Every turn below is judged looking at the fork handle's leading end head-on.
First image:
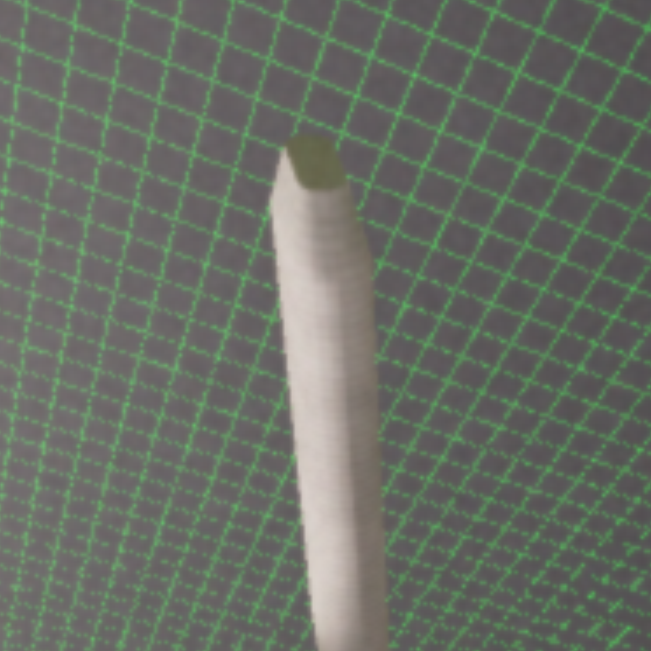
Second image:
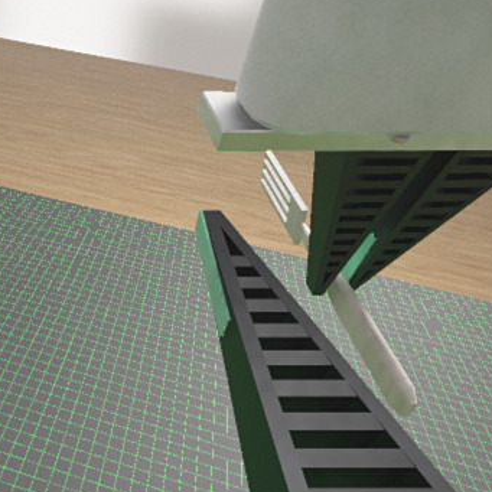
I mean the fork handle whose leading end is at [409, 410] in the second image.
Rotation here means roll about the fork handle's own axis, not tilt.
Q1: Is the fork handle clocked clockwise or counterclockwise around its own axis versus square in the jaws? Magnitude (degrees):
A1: counterclockwise, 13.3°
